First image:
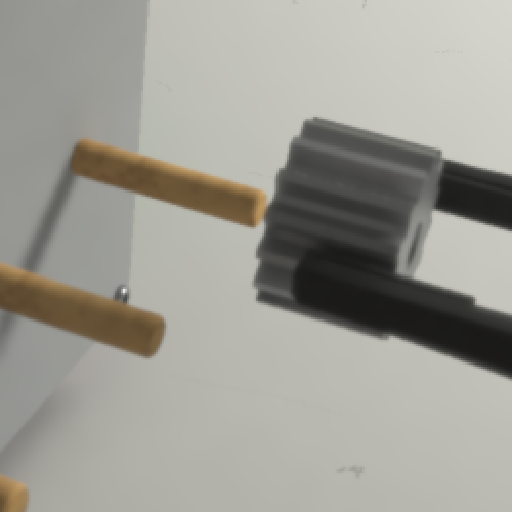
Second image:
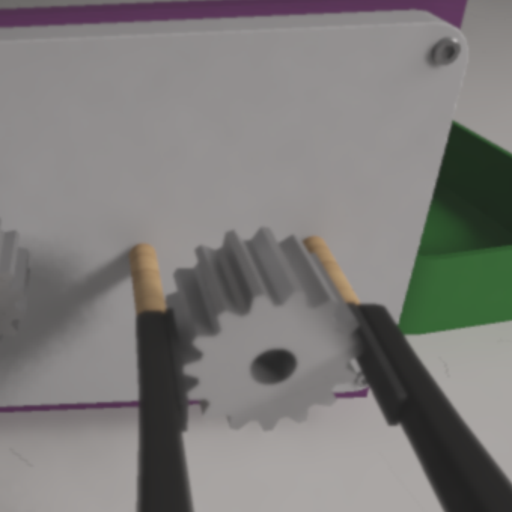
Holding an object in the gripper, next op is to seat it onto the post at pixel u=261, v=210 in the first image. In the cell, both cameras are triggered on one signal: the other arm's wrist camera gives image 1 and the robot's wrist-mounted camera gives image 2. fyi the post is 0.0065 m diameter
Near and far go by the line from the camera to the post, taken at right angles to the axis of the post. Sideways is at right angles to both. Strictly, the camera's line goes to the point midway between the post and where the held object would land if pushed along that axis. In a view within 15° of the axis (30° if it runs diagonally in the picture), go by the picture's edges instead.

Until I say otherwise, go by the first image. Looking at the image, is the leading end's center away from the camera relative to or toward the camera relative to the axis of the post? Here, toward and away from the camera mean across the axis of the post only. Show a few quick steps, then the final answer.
The first image: leading end at (287, 210), post at (261, 210)
The second image: leading end at (244, 297), post at (357, 331)
Let g be the gap along the axis, d the offset away from the first image's camera, and s the offset downward in the first image
s ≈ -1.1 mm
In the first image it looks 3.5 mm out along the axis: 0.97 g + 0.26 d = 3.5
In the second image it looks -13.3 mm out along the axis: 0.67 g + 0.66 d + 0.33 s = -13.3
Solving: g = 12.2 mm, d = -32.0 mm
So: toward
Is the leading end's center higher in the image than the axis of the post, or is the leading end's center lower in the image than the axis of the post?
higher
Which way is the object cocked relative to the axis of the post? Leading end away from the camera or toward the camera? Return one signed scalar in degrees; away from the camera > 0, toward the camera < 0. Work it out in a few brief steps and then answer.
If it were straight, the object would be seen about 76° from end-on
It's seen about 78° from end-on
Its rear end leans 78 - 76 = 2° away from the camera, so its leading end points toward the camera
So: -2
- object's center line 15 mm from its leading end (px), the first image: (390, 240)
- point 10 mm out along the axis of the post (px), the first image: (318, 227)
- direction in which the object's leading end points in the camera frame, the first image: [-0.92, -0.29, 0.25]
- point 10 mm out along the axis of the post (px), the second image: (374, 363)
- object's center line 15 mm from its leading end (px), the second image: (267, 352)
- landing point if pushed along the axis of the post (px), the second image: (231, 259)
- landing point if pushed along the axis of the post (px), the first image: (206, 187)
